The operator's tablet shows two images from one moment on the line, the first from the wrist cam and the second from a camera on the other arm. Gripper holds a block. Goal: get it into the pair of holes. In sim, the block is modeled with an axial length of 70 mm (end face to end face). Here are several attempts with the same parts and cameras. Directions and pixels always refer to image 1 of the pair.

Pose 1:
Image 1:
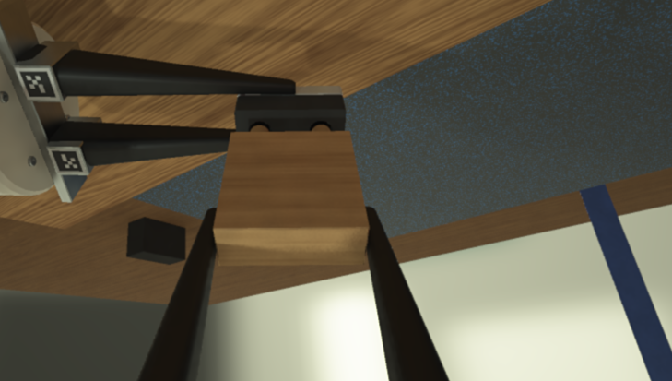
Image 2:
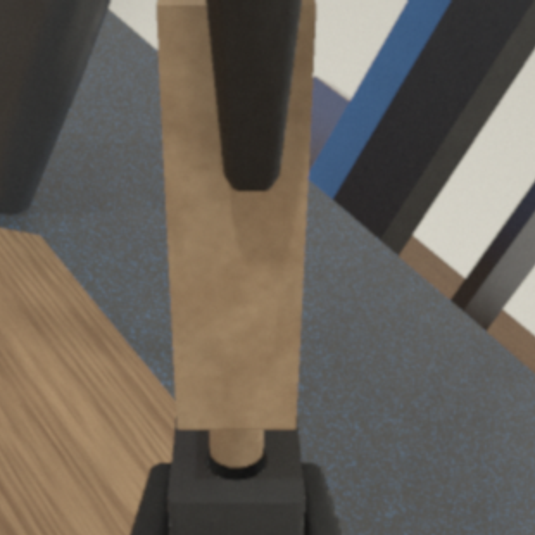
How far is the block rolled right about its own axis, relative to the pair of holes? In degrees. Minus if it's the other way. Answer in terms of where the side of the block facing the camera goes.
0.0
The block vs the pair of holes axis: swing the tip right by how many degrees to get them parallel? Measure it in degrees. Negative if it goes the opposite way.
0.0
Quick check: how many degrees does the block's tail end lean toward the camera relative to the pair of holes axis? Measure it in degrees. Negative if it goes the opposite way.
0.0
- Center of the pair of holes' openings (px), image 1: [290, 131]

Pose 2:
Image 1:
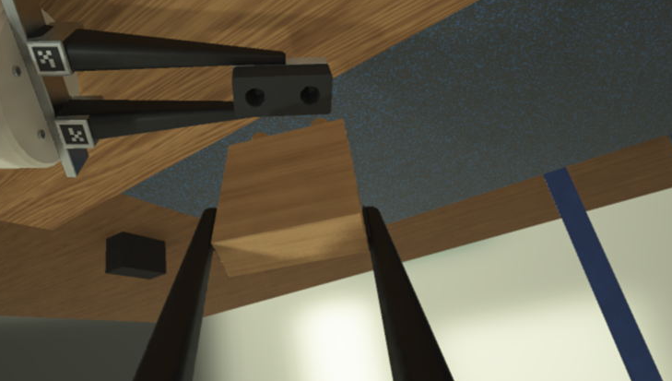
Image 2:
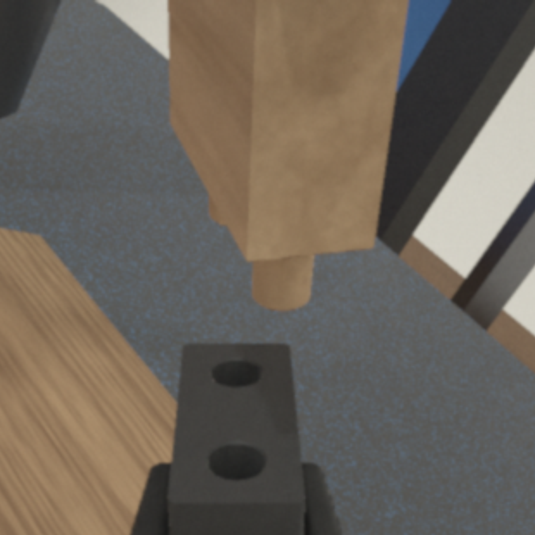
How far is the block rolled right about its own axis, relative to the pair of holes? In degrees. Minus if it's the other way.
-14.9
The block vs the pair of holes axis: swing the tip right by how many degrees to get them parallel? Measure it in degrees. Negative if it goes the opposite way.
-3.8
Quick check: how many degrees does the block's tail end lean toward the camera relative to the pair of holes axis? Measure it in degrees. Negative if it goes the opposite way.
-1.1
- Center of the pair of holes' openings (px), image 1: [282, 96]
